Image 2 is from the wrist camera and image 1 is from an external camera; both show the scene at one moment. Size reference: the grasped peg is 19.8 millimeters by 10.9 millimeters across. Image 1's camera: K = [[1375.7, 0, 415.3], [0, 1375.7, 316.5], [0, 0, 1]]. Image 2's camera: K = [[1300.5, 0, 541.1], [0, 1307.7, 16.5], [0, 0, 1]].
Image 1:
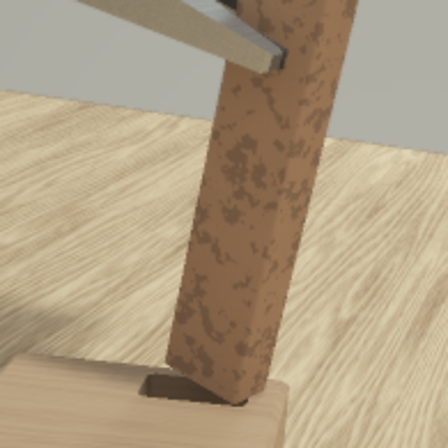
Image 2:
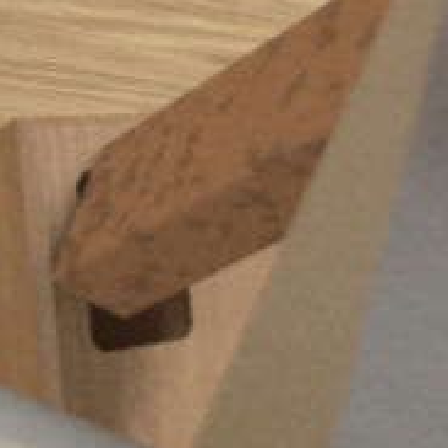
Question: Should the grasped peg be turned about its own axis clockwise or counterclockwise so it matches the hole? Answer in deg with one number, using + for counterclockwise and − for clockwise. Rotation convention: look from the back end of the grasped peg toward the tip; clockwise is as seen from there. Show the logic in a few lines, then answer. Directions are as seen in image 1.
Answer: Across its tip, its midline runs from (179, 355) to (250, 397)
Matched to the hole, that would run from (168, 364) to (260, 386)
So it's rolled about 31° clockwise
Final answer: +31
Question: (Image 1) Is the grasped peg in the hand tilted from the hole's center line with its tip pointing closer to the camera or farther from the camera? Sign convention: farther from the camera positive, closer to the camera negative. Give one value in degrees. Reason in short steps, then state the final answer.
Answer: If it were straight, the grasped peg would be seen about 69° from end-on
It's seen about 60° from end-on
Its back end leans 69 - 60 = 9° closer to the camera, so its tip points farther from the camera
Final answer: +9
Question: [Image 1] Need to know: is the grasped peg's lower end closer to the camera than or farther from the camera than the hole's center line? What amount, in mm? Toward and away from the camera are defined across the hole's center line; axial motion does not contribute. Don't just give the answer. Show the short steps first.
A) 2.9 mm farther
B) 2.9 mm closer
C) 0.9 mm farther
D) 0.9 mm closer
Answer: Image 1: tip at (214, 376), hole at (196, 389)
Image 2: tip at (115, 229), hole at (135, 255)
Let g be the gap along the axis, d the offset away from image 1's camera, and s the offset to the right in image 1
s ≈ 3.6 mm
In image 1 it looks 3.2 mm out along the axis: 0.93 g + 0.37 d = 3.2
In image 2 it looks -1.4 mm out along the axis: 0.43 g - 0.9 d + 0.05 s = -1.4
Solving: g = 2.3 mm, d = 2.9 mm
Final answer: A
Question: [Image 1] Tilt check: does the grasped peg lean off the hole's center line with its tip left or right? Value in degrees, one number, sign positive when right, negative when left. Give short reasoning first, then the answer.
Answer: Tip at (214, 376)
50 mm back along its center line: (262, 159)
If it were straight, that would be at (231, 144)
The difference has a component of 31.1 px right
At about 5.06 px/mm, that's 31.1 / 5.06 = 6.1 mm
Its back end leans asin(6.1 / 50) = 7° that way, so its tip points left
Final answer: -7
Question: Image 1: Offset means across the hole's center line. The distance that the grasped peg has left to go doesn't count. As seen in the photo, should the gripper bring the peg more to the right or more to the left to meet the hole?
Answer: It should bring it more to the left.
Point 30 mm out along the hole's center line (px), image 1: (205, 253)
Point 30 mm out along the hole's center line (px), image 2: (254, 217)
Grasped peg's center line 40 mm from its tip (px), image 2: (316, 115)
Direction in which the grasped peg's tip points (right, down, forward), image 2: [-0.72, 0.40, 0.57]
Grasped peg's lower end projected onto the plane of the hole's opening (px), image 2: (107, 232)
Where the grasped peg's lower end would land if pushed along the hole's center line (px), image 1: (213, 385)
